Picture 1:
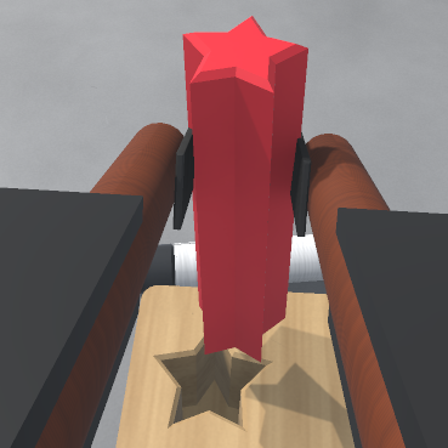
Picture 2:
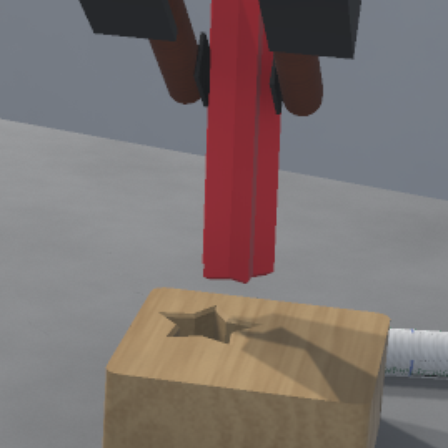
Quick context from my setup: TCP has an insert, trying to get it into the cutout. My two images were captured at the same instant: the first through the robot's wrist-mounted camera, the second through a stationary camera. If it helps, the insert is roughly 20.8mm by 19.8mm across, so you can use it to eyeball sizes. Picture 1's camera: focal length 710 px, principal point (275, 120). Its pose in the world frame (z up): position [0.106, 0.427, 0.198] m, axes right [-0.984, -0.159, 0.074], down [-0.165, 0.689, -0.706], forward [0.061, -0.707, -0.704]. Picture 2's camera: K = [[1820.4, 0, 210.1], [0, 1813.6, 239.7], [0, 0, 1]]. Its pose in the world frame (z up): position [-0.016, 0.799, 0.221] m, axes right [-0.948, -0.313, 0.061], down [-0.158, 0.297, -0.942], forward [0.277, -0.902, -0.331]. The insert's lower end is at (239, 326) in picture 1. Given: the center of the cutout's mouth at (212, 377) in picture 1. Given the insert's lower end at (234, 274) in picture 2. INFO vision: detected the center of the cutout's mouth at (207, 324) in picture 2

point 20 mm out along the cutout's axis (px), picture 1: (213, 337)
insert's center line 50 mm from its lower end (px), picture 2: (241, 98)
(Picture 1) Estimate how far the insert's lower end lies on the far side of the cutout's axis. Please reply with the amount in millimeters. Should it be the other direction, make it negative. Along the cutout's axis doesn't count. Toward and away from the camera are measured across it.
6.4
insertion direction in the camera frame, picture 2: [-0.06, 0.94, 0.33]
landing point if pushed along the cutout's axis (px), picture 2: (231, 318)
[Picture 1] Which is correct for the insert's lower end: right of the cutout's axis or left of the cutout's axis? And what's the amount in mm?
right, 5.9 mm
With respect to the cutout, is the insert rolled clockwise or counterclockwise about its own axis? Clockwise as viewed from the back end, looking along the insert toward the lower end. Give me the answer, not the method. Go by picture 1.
clockwise
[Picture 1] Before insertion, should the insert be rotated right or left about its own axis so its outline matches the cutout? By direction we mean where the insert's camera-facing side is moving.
right
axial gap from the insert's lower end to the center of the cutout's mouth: 13.3 mm
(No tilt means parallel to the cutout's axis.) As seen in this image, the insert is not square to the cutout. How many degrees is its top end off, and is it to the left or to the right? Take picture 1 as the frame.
2 degrees, to the left
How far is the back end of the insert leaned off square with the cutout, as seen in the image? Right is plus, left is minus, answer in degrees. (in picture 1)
-2°
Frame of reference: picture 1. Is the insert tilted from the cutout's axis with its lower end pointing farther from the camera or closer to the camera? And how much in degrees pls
closer, 3 deg
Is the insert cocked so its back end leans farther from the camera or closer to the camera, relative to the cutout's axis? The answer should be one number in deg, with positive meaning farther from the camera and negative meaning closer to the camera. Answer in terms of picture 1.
3
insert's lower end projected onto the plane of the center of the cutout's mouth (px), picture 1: (237, 353)
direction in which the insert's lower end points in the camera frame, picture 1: [-0.04, 0.74, 0.67]
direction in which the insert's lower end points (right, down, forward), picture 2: [-0.03, 0.96, 0.28]
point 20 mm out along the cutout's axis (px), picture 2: (211, 257)
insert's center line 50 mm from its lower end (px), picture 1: (240, 182)
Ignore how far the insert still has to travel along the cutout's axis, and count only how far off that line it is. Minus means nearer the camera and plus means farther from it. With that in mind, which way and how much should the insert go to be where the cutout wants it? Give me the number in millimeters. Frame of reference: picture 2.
-5.5 mm
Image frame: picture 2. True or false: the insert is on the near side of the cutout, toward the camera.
False
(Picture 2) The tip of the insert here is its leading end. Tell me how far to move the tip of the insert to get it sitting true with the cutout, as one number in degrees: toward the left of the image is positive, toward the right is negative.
2°
